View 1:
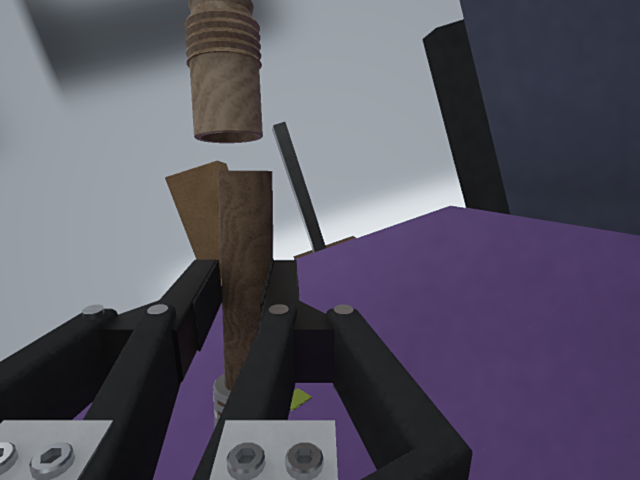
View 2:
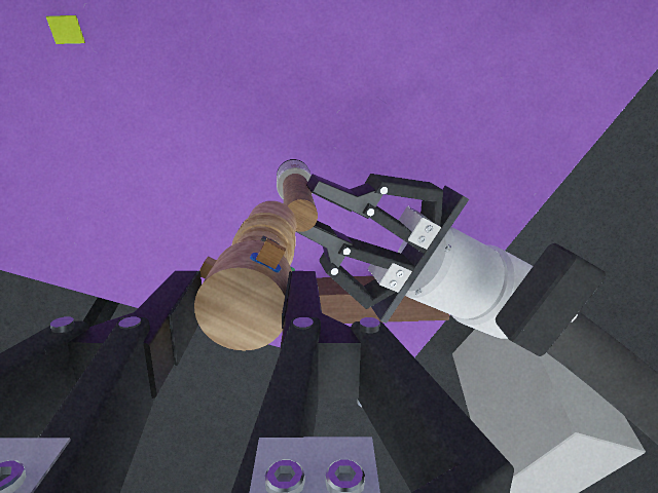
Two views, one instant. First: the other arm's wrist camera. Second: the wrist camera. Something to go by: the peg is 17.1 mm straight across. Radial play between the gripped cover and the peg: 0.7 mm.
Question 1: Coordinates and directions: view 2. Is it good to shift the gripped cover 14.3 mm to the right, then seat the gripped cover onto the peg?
Not yet. Tilt the gripped cover's back end 5° to the right, pivoting on its leading end. Then make that move, and push it straight on.
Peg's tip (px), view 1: (245, 170)
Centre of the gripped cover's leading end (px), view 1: (229, 137)
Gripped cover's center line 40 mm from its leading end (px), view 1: (222, 18)
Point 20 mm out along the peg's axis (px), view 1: (243, 105)
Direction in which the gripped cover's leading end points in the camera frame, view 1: [0.05, 1.00, 0.05]
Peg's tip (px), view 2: (301, 215)
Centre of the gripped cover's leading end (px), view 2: (272, 223)
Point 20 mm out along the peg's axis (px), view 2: (303, 227)
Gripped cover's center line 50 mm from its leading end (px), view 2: (258, 263)
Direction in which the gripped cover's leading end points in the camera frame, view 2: [-0.01, -0.33, 0.94]
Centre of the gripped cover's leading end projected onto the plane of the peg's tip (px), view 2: (272, 217)
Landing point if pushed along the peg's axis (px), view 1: (229, 171)
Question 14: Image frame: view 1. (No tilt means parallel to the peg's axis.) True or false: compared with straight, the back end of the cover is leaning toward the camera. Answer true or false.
false
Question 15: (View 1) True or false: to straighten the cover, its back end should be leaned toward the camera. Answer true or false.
true
